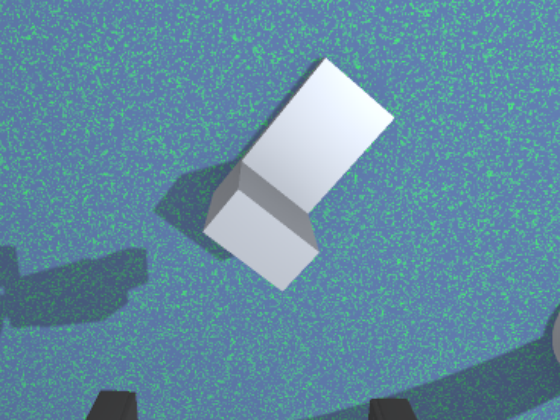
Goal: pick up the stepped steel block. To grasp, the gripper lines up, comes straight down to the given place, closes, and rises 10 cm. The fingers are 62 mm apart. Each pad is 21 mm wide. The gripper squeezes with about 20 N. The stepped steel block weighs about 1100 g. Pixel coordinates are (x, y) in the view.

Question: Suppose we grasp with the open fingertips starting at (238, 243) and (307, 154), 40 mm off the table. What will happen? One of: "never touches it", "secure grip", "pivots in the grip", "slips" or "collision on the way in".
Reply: secure grip
